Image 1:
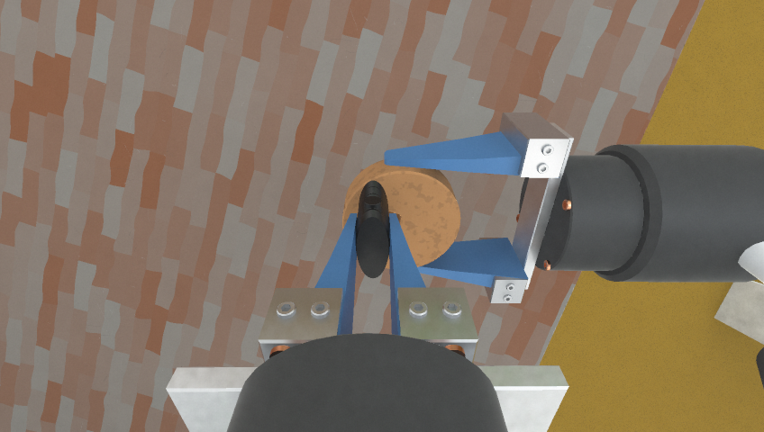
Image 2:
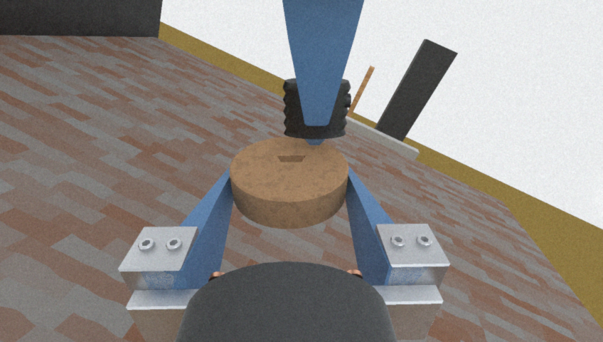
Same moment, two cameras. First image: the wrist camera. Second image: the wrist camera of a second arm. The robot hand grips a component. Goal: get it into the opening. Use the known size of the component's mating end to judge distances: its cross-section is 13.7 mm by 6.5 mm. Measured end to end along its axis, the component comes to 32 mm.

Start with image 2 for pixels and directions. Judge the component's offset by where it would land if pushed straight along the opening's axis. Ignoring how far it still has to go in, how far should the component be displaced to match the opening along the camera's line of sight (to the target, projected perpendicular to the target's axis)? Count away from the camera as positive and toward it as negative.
-9.7 mm

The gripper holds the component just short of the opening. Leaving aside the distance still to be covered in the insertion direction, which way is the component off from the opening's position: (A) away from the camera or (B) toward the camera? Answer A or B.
A

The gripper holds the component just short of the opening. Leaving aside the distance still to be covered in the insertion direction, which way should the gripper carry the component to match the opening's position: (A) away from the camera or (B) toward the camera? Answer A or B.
B

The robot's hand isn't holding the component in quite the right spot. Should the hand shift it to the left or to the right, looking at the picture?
It should shift it to the left.
